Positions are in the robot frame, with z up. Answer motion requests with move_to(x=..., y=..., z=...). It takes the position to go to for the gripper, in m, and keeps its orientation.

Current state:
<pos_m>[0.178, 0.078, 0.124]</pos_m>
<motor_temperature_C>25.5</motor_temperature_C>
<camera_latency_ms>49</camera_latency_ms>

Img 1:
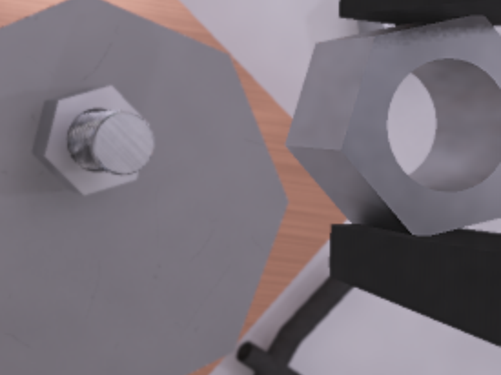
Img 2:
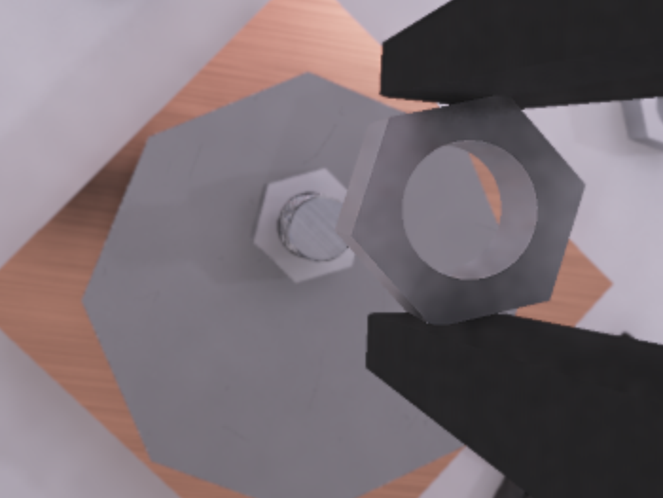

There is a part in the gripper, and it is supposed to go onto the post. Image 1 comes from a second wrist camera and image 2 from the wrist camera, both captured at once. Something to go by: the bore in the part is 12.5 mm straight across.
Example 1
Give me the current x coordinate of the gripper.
0.178
